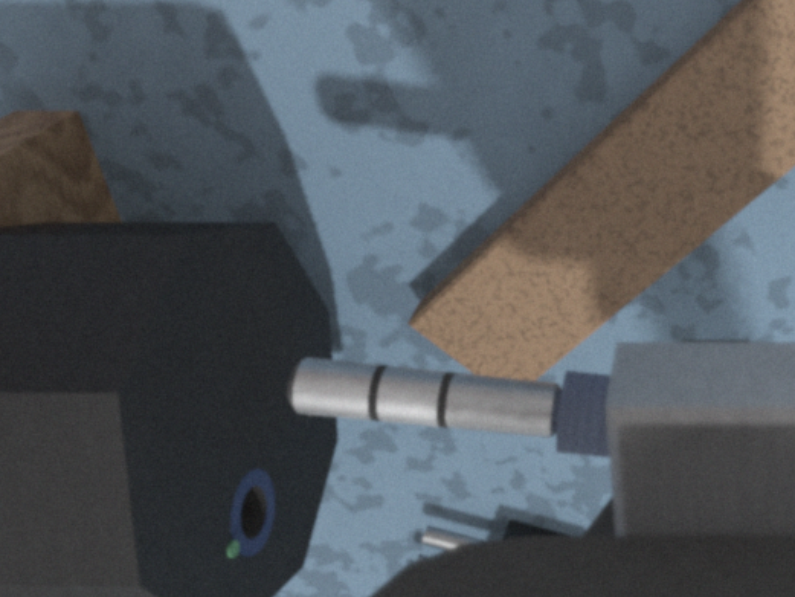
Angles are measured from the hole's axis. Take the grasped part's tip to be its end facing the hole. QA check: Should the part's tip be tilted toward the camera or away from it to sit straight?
The tip should be tilted 5° away from the camera.
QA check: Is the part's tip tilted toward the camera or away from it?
The tip is tilted 5° toward the camera.
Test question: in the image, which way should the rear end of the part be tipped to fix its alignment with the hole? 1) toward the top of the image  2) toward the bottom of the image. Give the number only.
1
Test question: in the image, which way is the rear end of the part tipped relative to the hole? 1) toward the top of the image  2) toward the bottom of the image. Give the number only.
2
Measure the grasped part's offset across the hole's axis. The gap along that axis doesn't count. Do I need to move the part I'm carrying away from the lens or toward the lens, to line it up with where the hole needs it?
I need to move it away from the lens.
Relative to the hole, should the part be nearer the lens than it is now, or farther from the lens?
Farther
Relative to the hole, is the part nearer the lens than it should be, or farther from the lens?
Nearer
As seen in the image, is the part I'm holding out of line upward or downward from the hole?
upward
